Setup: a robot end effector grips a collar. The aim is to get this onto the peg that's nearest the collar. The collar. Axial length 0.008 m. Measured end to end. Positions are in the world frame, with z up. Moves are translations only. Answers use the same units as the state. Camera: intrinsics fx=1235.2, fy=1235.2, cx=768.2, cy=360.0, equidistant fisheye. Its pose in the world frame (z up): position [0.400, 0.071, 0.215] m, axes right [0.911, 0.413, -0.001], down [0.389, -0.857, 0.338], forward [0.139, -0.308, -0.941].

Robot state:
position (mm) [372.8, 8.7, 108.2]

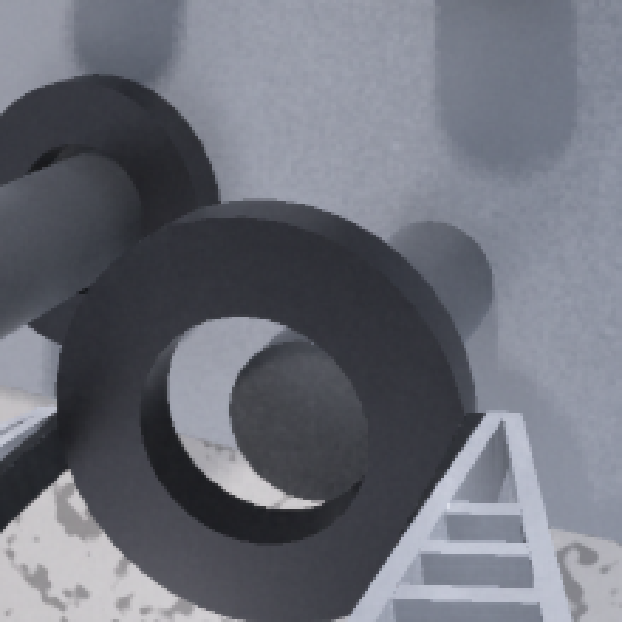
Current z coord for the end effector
108.2 mm
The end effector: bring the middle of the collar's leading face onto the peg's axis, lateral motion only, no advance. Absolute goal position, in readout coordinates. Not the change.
[375.3, 4.1, 108.2]
